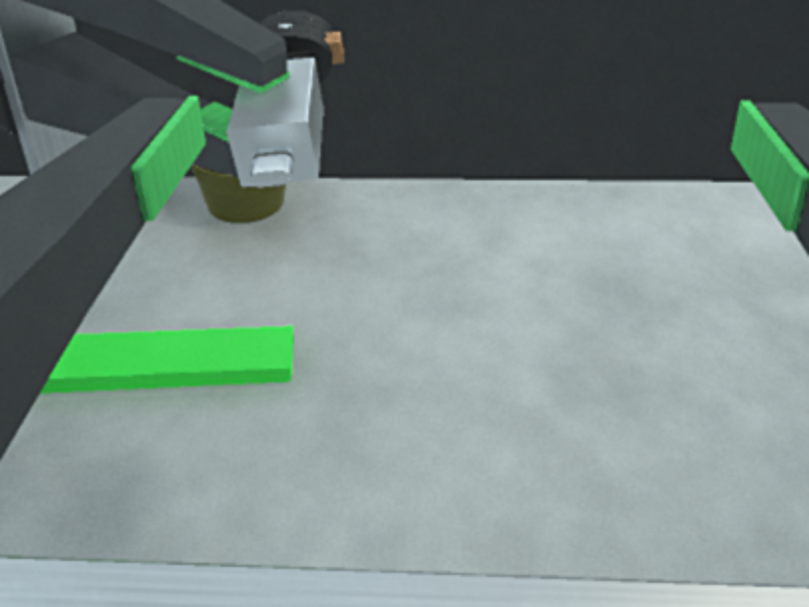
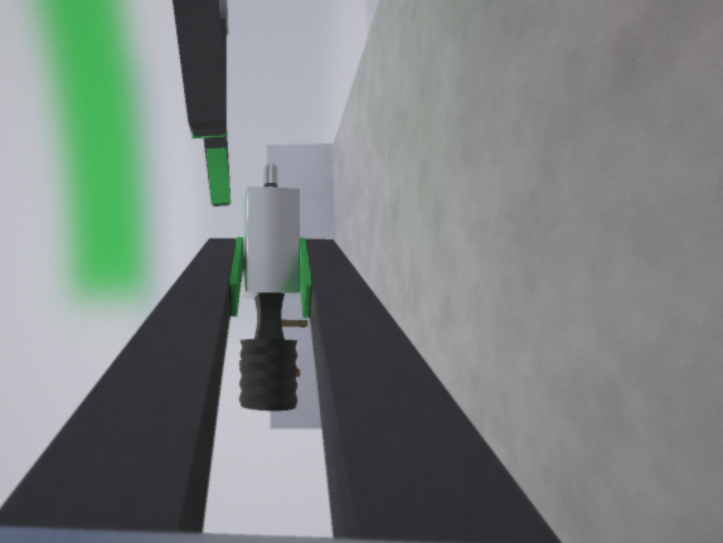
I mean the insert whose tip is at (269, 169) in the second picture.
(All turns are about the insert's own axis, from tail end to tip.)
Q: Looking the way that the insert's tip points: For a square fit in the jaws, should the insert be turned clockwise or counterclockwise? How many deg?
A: 8 degrees counterclockwise
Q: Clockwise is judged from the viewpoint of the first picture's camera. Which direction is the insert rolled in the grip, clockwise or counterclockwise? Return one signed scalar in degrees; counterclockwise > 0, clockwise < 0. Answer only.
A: 8
